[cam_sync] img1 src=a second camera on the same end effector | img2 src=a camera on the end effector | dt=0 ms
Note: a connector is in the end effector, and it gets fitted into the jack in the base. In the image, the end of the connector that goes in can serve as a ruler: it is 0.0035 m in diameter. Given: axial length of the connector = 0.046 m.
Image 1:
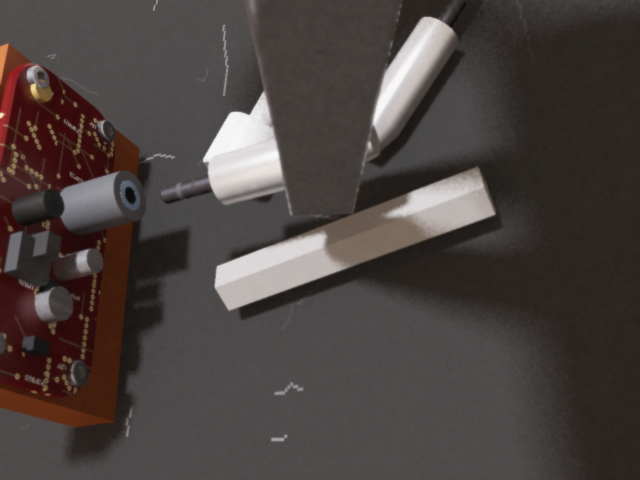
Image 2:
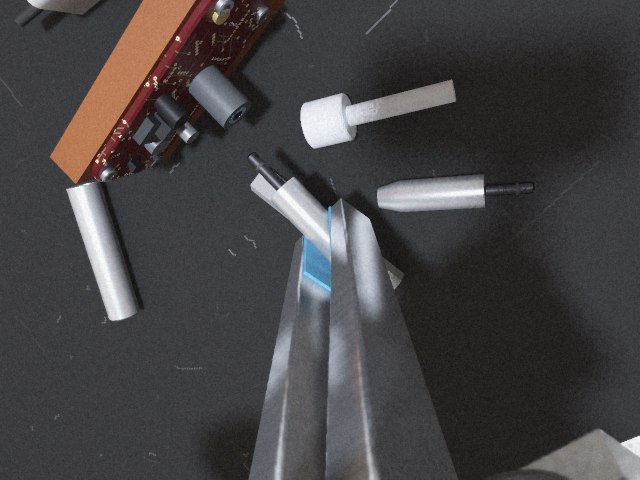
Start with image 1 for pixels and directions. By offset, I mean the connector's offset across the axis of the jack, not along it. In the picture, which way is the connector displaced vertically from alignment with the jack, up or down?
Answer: Down
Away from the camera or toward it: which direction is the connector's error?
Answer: Toward the camera.
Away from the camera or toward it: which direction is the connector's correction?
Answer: Away from the camera.
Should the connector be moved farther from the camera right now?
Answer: Yes
